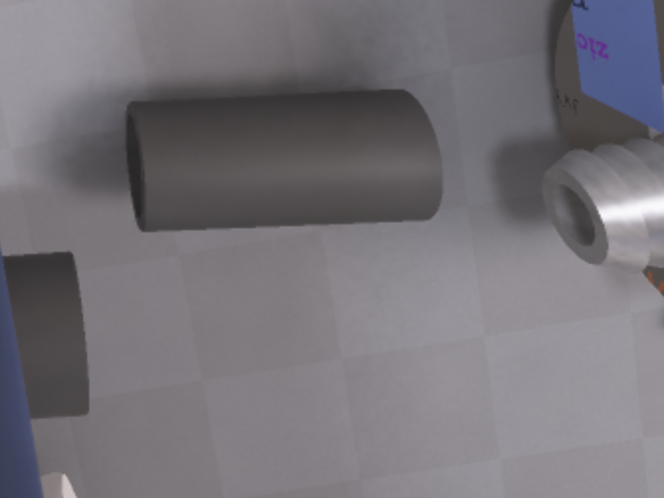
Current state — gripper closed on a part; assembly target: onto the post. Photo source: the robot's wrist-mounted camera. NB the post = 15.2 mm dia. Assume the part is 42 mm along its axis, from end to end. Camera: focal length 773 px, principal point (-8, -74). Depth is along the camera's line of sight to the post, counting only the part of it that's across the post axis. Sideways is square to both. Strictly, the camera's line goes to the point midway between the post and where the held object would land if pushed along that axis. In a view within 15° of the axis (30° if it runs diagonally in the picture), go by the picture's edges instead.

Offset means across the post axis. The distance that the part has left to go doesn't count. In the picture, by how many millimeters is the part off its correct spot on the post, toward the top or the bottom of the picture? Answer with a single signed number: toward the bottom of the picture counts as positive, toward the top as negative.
+2.8 mm
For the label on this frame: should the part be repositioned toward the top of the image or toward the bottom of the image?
Top
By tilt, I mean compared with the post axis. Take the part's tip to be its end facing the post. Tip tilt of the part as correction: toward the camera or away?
As correction, the tip should be tilted 7° toward the camera.
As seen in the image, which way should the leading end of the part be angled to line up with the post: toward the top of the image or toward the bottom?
top
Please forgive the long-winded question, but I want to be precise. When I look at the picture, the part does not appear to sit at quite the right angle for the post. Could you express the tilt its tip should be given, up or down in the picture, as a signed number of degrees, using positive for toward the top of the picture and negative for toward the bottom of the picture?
+6°
